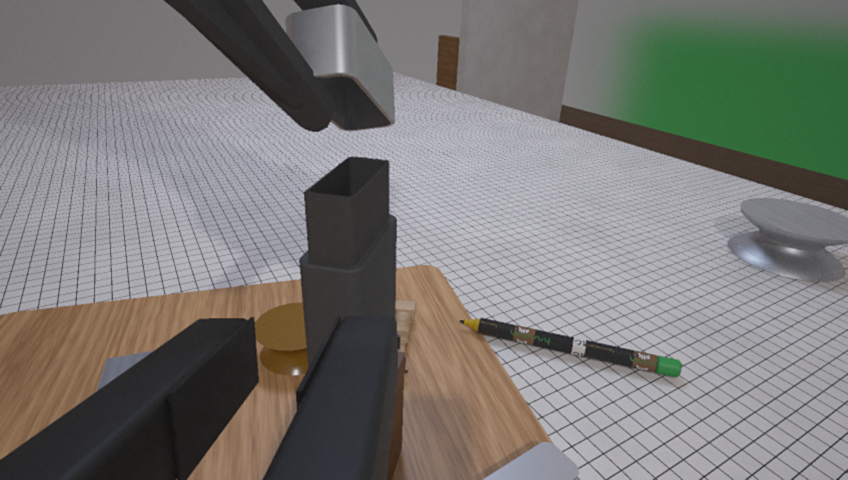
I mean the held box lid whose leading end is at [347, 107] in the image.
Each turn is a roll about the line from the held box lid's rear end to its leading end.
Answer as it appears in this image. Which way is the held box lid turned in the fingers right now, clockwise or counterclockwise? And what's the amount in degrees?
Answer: Clockwise, 15°
